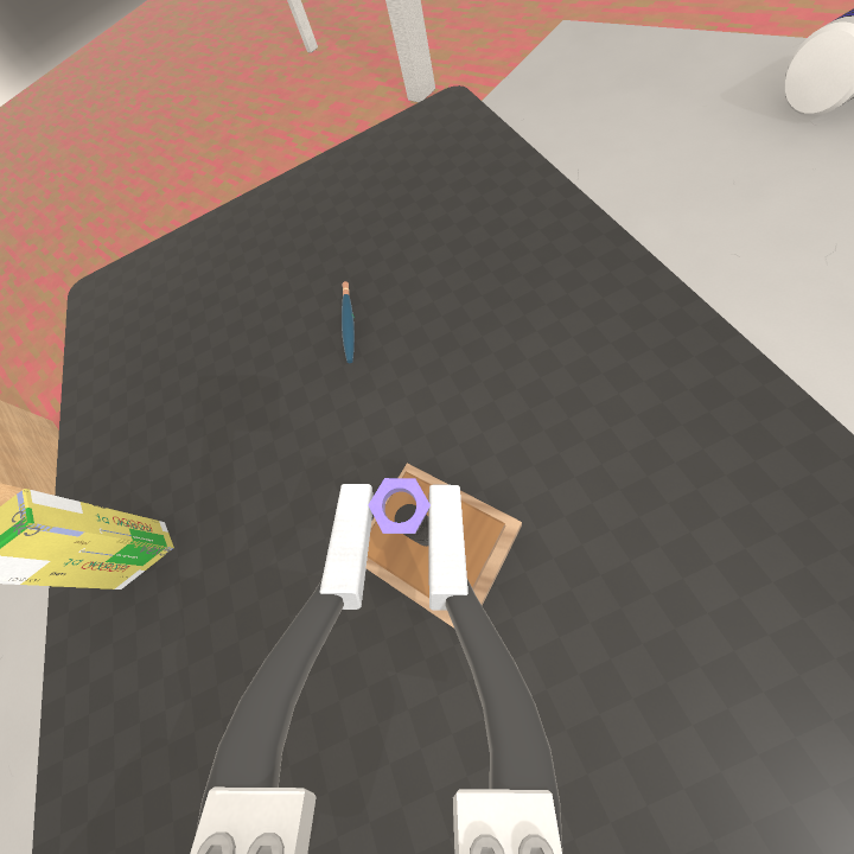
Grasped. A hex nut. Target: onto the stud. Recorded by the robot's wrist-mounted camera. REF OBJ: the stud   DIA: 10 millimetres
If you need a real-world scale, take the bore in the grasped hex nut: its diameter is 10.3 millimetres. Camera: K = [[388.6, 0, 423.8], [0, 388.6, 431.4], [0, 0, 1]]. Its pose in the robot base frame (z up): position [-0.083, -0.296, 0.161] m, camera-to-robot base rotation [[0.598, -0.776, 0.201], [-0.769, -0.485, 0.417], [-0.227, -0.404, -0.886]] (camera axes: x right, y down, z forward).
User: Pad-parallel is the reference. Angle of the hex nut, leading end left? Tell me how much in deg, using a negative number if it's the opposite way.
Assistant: 0

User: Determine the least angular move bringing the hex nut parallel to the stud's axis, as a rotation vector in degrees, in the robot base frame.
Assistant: [-16, -2, 0]

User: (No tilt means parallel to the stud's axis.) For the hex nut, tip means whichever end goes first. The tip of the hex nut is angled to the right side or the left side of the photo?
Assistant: It is angled to the left side.

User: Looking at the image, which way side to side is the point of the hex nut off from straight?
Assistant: Left

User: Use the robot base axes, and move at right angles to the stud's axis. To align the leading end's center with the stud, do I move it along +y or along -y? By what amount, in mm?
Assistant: -y, 3.4 mm

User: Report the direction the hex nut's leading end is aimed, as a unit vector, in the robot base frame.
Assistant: [-0.03, 0.27, -0.96]

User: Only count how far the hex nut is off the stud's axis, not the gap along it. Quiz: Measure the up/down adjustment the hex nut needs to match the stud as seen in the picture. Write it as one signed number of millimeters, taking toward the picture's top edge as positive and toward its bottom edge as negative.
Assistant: -3.0 mm

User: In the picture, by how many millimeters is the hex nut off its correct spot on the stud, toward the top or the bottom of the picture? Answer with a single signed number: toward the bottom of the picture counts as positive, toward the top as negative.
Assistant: -3.0 mm

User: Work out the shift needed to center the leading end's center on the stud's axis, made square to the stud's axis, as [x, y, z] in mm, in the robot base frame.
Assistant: [-1.2, -3.4, 0.0]
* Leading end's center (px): [400, 507]
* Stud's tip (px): [408, 518]
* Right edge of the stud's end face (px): [423, 517]
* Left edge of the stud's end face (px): [394, 519]
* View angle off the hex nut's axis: 6 deg
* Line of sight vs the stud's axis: 19 deg
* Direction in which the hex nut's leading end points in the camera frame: [-0.01, 0.28, 0.96]
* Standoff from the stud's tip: 2.2 mm
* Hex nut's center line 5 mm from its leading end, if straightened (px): [396, 504]
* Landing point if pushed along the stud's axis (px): [402, 509]
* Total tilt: 16 deg
